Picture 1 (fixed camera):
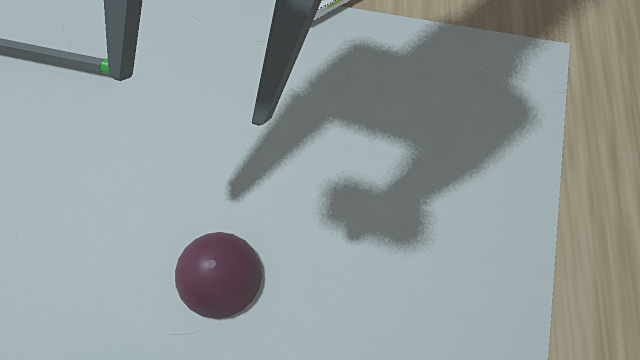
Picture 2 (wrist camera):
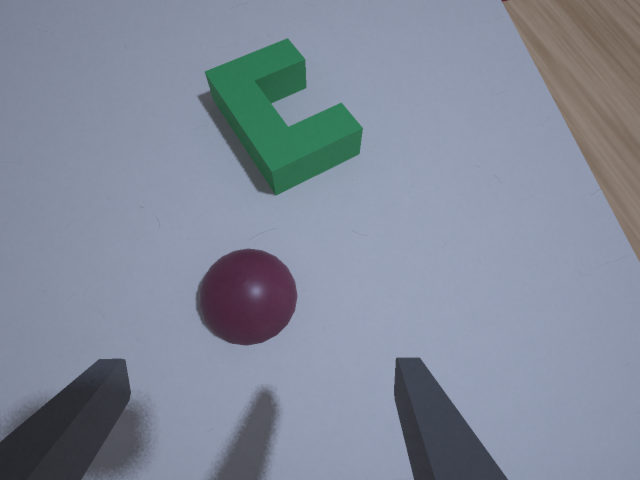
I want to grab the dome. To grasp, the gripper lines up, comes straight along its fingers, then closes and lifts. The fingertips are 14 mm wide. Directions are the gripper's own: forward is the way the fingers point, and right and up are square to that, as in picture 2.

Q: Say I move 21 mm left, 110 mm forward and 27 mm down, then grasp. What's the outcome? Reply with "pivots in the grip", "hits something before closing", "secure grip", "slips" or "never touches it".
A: secure grip
